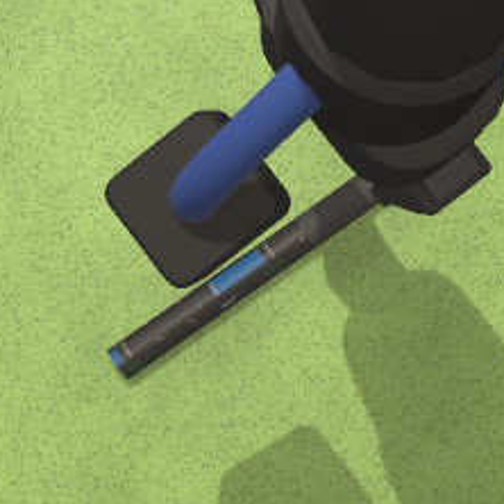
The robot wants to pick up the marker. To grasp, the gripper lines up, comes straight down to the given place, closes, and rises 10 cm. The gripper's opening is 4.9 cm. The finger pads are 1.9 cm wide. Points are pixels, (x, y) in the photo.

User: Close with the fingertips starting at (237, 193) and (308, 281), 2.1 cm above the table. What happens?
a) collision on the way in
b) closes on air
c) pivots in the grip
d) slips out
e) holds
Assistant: b
